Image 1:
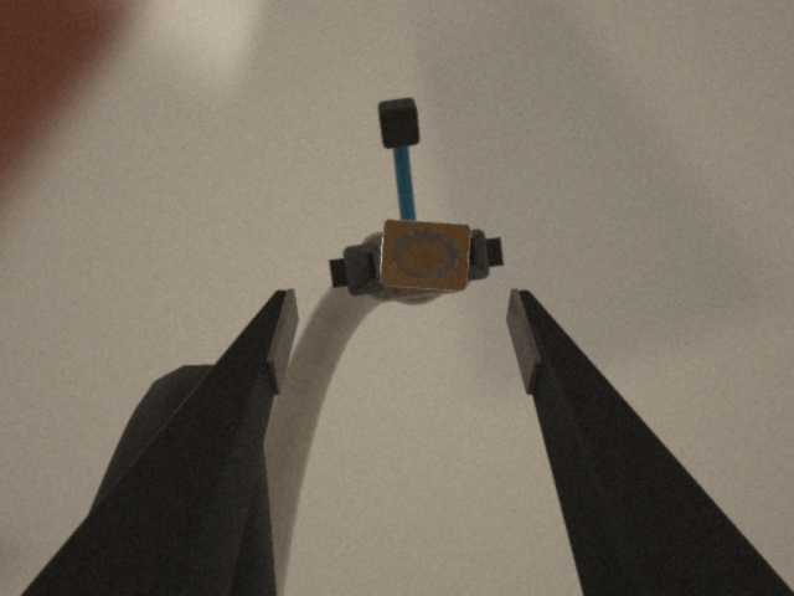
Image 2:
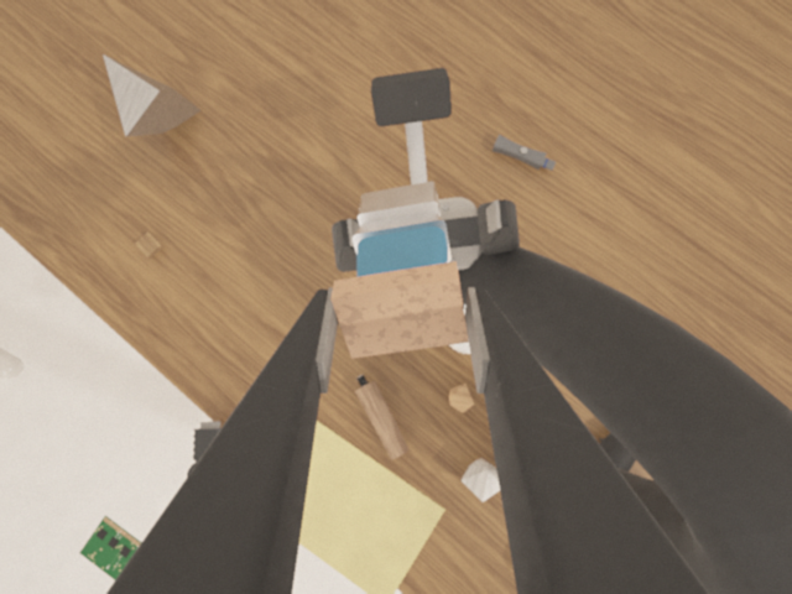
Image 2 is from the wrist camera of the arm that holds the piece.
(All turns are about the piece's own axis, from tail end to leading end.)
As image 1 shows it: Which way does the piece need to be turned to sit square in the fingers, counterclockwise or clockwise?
Counterclockwise
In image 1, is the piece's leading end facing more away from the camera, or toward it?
Toward
